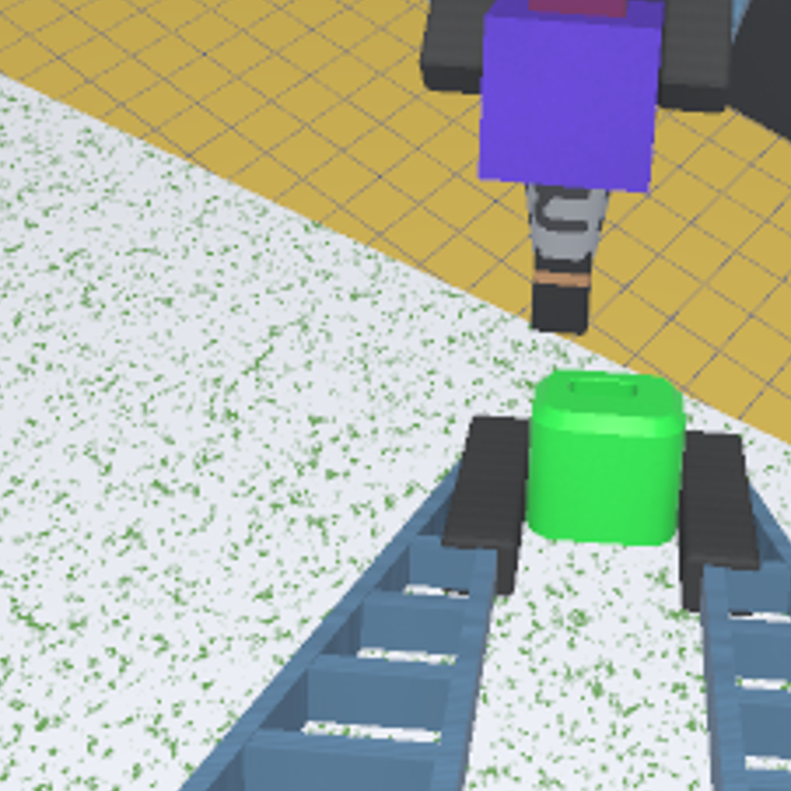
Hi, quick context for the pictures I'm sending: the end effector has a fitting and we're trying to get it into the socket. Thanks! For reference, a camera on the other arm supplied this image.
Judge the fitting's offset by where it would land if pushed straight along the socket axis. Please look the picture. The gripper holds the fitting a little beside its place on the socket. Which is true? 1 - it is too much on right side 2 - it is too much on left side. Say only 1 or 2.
2

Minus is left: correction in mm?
5.9 mm

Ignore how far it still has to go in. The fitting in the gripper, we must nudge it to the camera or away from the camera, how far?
To the camera, 7.6 mm.

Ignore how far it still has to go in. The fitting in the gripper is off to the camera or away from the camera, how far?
Away from the camera, 7.6 mm.
